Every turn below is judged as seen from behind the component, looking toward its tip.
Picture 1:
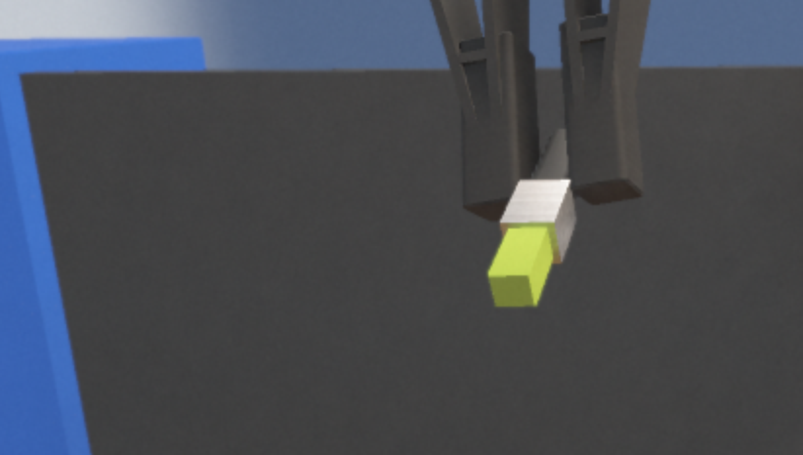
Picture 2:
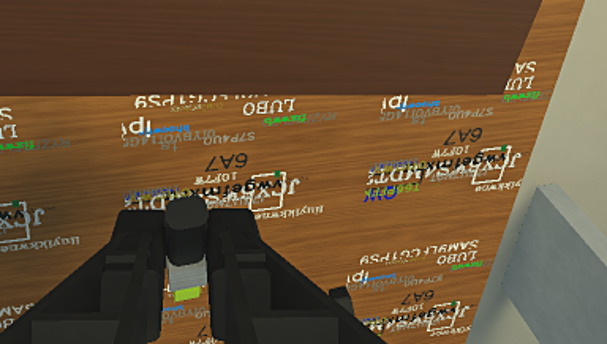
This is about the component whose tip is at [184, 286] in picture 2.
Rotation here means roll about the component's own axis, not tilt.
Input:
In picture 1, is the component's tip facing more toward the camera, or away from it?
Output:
toward
